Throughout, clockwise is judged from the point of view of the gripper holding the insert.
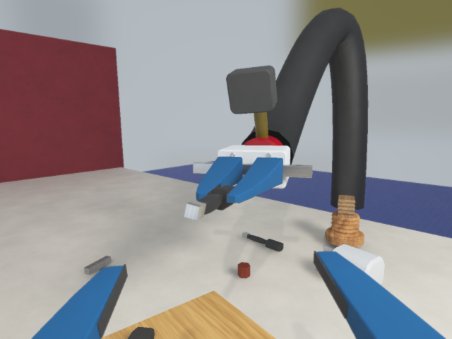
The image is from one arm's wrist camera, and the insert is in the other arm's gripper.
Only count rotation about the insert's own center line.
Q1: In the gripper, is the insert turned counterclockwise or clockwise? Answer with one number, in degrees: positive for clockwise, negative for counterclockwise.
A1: -11
